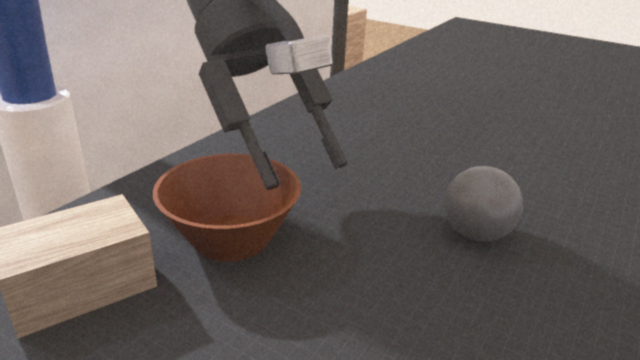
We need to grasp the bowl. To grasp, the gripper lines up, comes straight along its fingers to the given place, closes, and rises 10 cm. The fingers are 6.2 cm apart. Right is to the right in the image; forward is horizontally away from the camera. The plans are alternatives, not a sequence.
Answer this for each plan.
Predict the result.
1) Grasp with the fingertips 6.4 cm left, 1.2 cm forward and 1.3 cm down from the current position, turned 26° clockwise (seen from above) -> A finger hits the bowl on the way in.
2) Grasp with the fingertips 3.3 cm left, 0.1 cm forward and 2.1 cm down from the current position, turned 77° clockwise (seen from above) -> It slips out as the fingers close.
